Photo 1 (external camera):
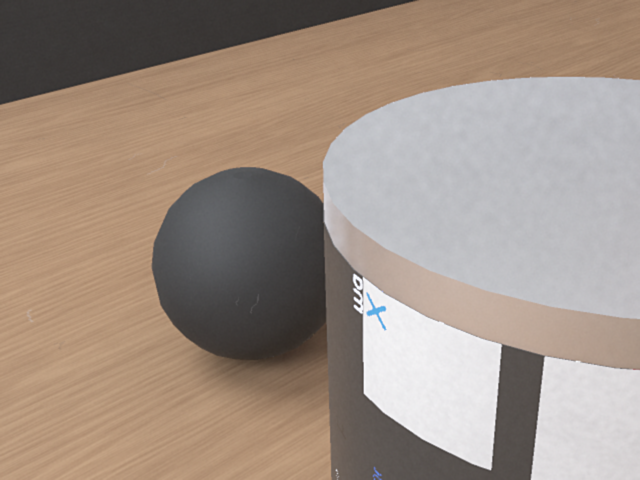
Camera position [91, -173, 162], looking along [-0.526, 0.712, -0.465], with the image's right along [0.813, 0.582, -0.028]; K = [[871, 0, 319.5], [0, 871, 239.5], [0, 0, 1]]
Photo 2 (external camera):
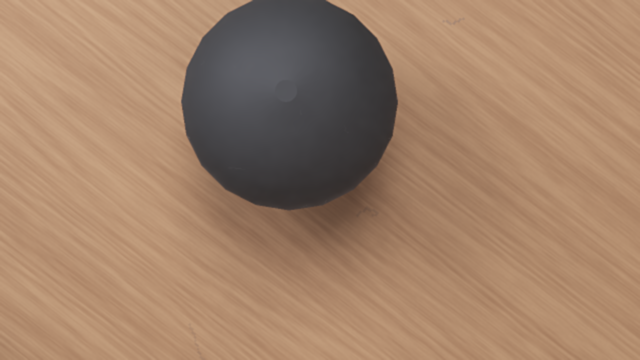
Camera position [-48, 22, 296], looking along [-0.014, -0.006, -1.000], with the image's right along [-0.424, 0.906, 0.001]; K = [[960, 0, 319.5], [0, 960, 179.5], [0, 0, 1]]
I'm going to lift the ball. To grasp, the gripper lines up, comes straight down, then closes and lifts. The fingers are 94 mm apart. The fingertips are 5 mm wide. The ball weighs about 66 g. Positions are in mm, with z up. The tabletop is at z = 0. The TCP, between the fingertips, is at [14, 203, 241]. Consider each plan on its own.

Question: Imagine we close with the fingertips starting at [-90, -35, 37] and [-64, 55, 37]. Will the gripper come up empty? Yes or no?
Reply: No

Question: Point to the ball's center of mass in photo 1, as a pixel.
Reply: [249, 263]

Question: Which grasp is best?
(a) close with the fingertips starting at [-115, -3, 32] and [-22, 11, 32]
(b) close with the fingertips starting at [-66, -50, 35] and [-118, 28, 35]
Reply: (a)

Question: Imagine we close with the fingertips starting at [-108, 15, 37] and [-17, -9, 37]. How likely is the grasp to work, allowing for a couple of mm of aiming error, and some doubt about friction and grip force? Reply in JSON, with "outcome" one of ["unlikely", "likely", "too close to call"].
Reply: {"outcome": "likely"}
